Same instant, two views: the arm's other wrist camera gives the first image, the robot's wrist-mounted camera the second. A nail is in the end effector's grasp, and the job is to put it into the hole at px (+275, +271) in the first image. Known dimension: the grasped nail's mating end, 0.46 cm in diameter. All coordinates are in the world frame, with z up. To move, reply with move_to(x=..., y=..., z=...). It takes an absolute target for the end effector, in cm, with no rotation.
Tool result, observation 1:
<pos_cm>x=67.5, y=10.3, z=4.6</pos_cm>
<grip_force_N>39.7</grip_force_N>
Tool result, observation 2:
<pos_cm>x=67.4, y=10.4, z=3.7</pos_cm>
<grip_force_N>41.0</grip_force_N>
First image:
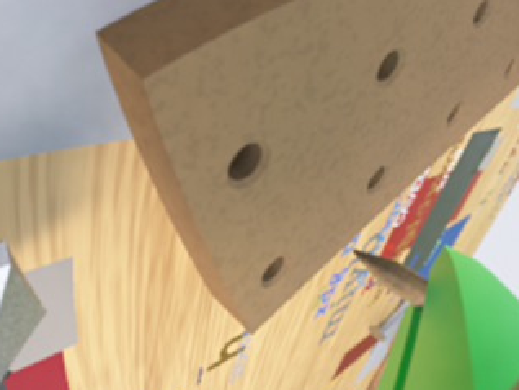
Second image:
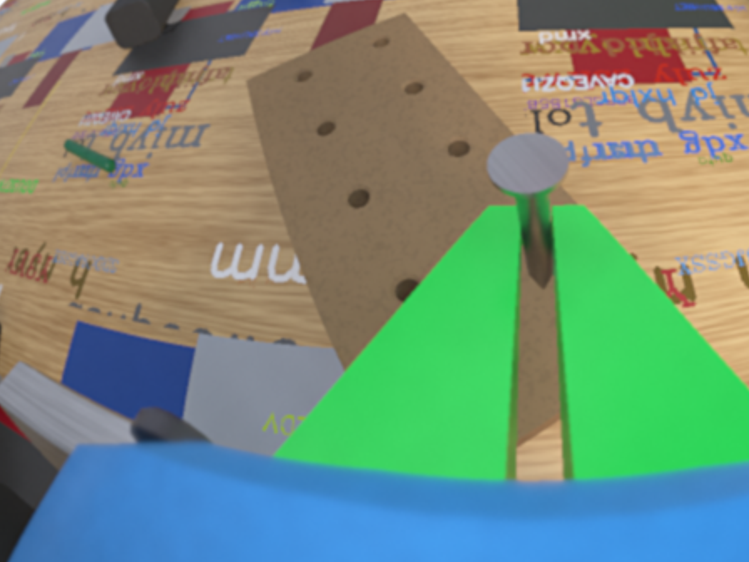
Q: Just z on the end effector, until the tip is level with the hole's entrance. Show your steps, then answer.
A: Now at x=67.4, y=10.4, z=3.7
Move by x=0.0, y=0.0, z=-1.0
x: 67.4 + 0.0 = 67.4
y: 10.4 + 0.0 = 10.4
z: 3.7 - 1.0 = 2.7
=> move_to(x=67.4, y=10.4, z=2.7)
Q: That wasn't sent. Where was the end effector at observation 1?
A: x=67.5, y=10.3, z=4.6
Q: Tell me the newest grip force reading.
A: 41.0 N
